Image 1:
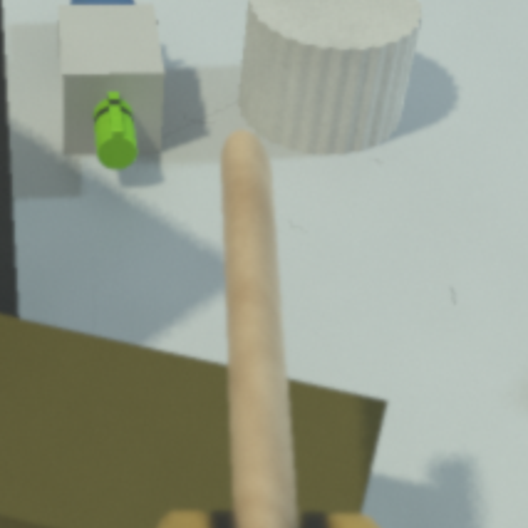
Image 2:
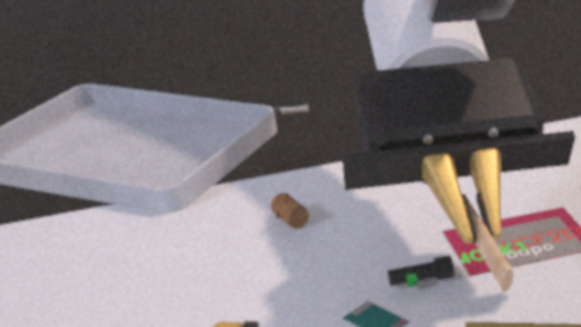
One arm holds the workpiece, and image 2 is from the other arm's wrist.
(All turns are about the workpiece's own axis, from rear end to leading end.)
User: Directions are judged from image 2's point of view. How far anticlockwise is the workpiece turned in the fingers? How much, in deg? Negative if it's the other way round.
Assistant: -12.2
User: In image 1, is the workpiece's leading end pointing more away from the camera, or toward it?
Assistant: away
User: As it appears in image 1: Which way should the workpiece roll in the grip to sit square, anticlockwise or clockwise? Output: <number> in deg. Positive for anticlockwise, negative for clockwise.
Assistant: -12.2
